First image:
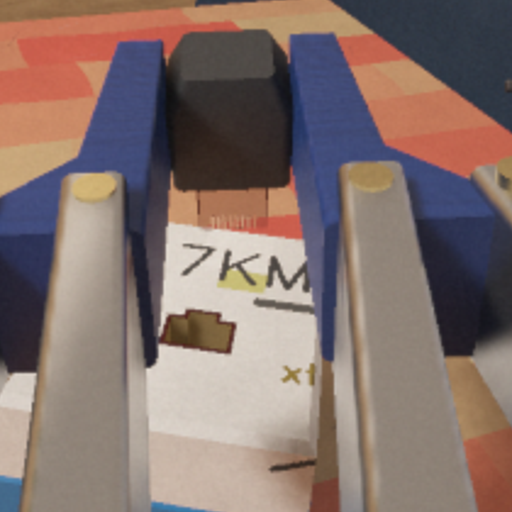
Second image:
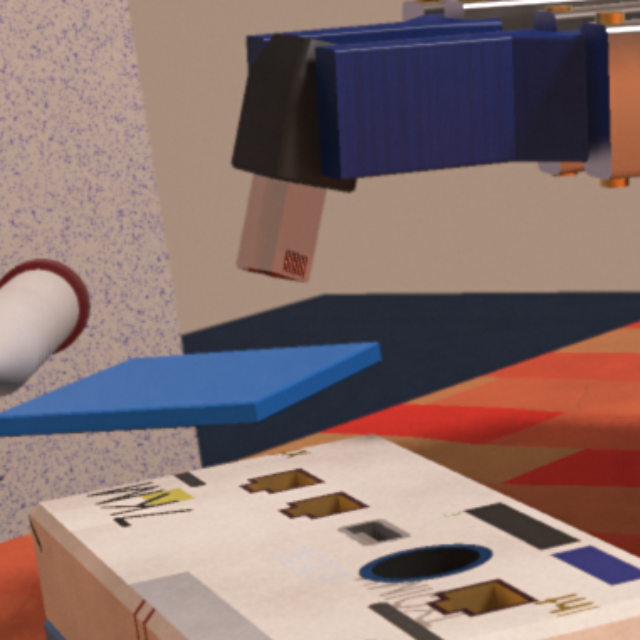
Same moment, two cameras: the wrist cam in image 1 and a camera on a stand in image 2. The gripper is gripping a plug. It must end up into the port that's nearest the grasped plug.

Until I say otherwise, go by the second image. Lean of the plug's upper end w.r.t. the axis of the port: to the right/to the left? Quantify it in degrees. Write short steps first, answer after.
Tip at (273, 274)
30 mm back along its center line: (309, 86)
If it were straight, that would be at (244, 84)
The difference has a component of 64.4 px to the right
At about 6.48 px/mm, that's 64.4 / 6.48 = 9.9 mm
Its upper end leans asin(9.9 / 30) = 19° that way, so its tip points to the left
=> right, 19°
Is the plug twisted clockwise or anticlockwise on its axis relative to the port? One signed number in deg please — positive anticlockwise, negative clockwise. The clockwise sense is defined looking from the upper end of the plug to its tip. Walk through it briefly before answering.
Across its tip, its midline runs from (248, 270) to (298, 278)
Matched to the port, that would run from (246, 270) to (300, 279)
So it's rolled about 10° anticlockwise
=> 10
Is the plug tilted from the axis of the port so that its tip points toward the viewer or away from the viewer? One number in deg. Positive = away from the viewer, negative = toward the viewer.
-3
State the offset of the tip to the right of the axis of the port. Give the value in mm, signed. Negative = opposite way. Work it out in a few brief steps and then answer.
Tip at (273, 274), port at (285, 481)
Gap along the axis ≈ 31.5 mm
Pushed straight in, it lands at (303, 469)
Its miss has a component of 19.1 px to the right
Scale that way ≈ 6.4 px/mm
Offset = 19.1 / 6.4 = 3.0 mm
=> 3.0
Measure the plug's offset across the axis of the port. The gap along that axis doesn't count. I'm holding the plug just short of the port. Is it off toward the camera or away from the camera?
It's off away from the camera.
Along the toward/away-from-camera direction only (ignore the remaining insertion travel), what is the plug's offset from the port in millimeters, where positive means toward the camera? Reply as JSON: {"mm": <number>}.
{"mm": -6.5}
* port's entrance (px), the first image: (198, 333)
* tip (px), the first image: (233, 214)
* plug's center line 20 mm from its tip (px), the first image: (230, 135)
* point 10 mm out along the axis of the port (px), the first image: (200, 292)
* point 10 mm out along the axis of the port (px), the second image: (276, 418)
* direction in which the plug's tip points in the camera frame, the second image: [-0.20, 0.98, 0.08]
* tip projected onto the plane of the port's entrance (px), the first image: (223, 354)
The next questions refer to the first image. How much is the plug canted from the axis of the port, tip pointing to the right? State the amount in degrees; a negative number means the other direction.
4
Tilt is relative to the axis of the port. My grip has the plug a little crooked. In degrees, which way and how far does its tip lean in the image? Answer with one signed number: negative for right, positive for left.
-4°
